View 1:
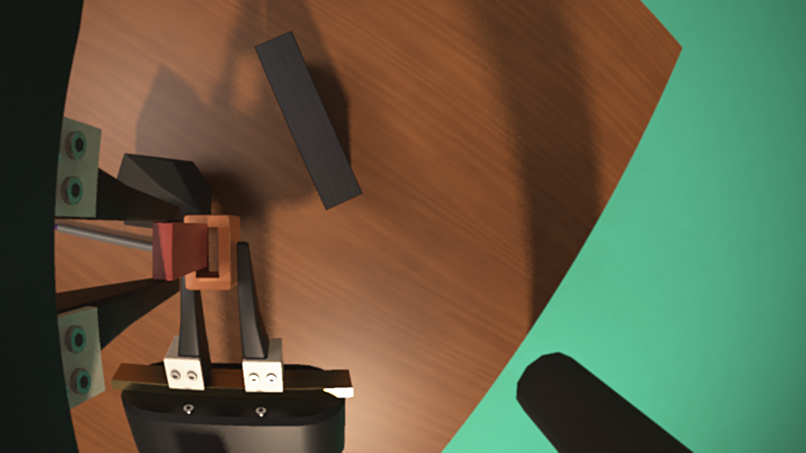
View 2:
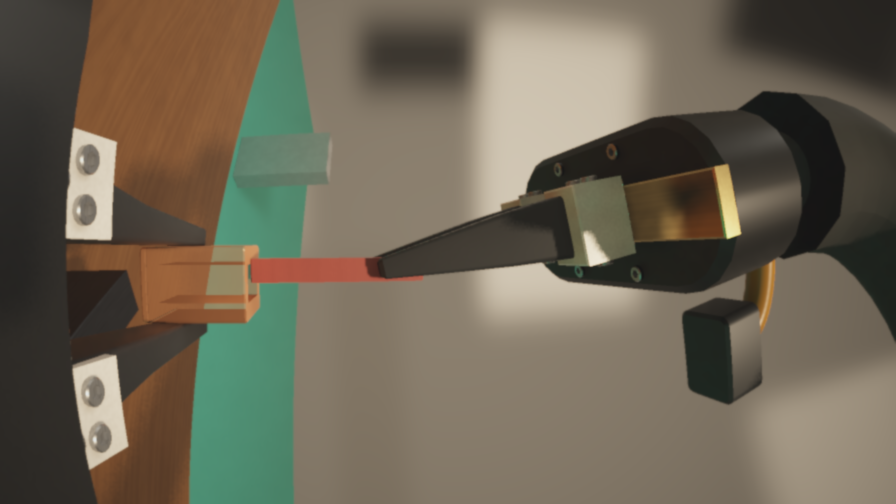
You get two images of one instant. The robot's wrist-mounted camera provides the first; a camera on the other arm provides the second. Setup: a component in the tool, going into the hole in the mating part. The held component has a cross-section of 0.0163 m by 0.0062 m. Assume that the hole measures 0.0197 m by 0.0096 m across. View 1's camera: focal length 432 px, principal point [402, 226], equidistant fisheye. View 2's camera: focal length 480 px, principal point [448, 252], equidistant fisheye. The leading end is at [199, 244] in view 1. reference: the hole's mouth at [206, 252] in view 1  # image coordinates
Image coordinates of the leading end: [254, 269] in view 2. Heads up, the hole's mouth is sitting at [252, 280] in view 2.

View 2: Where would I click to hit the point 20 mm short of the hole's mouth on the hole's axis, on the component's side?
[325, 280]
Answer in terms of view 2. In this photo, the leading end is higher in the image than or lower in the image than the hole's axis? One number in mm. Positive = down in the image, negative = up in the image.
-3.0
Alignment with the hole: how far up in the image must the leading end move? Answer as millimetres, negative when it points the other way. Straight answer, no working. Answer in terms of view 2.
-3.0
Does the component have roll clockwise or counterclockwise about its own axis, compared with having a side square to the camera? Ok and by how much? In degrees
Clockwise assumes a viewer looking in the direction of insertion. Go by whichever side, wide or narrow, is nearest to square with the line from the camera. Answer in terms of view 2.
1.7 degrees counterclockwise
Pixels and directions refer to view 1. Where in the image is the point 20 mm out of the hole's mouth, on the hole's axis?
[193, 256]
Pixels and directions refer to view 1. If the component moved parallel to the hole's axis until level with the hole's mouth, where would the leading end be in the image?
[199, 244]
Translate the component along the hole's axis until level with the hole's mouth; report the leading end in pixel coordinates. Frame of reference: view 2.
[253, 269]
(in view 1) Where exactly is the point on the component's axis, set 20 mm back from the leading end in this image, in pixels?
[185, 247]
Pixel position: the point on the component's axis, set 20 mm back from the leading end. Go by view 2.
[325, 269]
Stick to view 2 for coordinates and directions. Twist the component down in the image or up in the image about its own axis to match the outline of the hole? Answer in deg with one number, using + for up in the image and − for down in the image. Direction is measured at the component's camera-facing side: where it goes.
-1.6
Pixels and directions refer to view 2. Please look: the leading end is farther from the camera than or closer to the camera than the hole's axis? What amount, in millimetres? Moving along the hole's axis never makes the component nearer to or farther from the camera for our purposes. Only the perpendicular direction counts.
2.8 mm farther
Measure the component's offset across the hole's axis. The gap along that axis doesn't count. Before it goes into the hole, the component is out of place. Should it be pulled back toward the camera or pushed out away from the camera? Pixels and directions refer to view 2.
Pulled back
